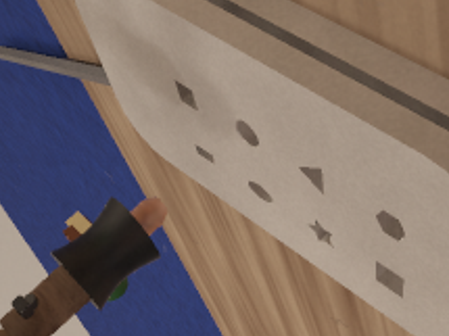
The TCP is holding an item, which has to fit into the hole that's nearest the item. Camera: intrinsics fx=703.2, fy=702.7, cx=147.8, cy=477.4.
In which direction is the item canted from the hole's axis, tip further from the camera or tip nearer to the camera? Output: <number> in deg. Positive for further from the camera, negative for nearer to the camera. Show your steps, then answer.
If it were straight, the item would be seen about 75° from end-on
It's seen about 79° from end-on
Its back end leans 79 - 75 = 4° further from the camera, so its tip points nearer to the camera
=> -4
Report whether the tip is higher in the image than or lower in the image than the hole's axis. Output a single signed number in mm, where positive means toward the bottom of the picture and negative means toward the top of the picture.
-1.7
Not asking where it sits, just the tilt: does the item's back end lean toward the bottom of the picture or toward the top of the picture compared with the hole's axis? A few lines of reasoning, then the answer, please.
Tip at (161, 204)
30 mm back along its center line: (35, 318)
If it were straight, that would be at (40, 323)
The difference has a component of 6.9 px toward the top of the picture
At about 5.81 px/mm, that's 6.9 / 5.81 = 1.2 mm
Its back end leans asin(1.2 / 30) = 2° that way, so its tip points toward the bottom of the picture
=> up
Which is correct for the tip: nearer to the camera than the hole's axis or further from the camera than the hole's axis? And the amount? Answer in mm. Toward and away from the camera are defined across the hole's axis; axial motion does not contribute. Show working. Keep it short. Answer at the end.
Tip at (161, 204), hole at (246, 134)
Gap along the axis ≈ 19.0 mm
Pushed straight in, it lands at (238, 128)
Its miss has a component of 2.9 px further from the camera
Scale that way ≈ 2.4 px/mm
Offset = 2.9 / 2.4 = 1.2 mm
=> further, 1.2 mm
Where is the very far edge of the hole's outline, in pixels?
(242, 138)
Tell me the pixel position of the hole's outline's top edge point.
(236, 121)
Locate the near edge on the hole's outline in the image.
(251, 129)
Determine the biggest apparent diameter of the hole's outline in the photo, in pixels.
32 px
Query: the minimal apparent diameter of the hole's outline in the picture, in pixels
13 px
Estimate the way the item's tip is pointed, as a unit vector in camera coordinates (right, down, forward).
[0.75, -0.66, -0.06]
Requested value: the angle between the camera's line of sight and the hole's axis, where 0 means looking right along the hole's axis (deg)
67°
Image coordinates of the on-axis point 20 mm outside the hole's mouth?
(165, 214)
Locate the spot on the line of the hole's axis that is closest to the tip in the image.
(169, 210)
